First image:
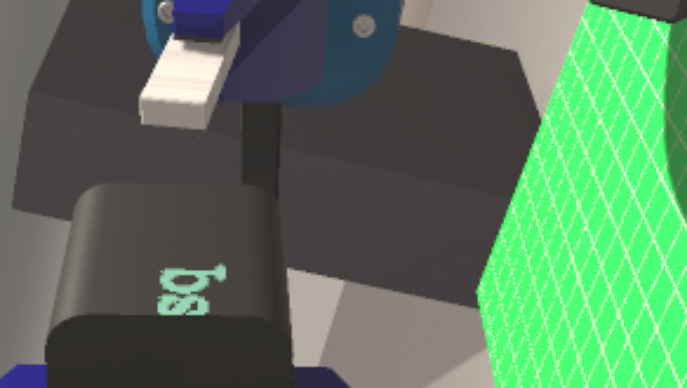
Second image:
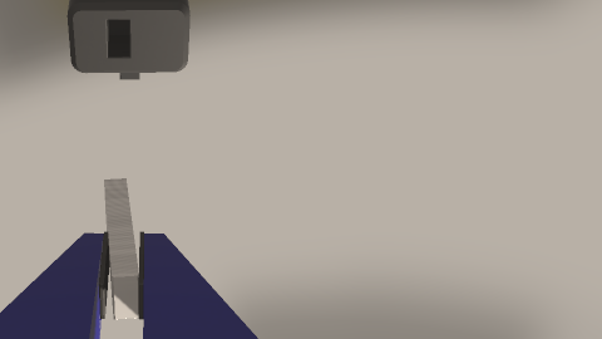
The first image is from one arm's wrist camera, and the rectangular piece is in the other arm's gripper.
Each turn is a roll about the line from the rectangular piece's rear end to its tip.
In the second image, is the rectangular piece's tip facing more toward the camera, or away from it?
away
